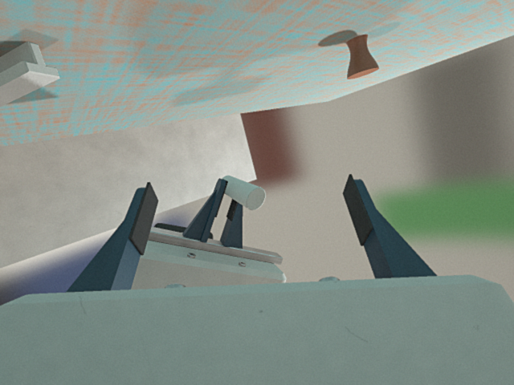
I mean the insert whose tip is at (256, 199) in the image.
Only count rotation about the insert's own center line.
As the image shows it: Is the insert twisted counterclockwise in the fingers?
No

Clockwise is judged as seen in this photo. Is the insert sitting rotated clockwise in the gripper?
Yes

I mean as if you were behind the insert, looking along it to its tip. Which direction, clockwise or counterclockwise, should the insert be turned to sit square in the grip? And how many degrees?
15° clockwise

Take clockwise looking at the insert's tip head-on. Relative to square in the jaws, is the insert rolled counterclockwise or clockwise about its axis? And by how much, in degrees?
15° clockwise
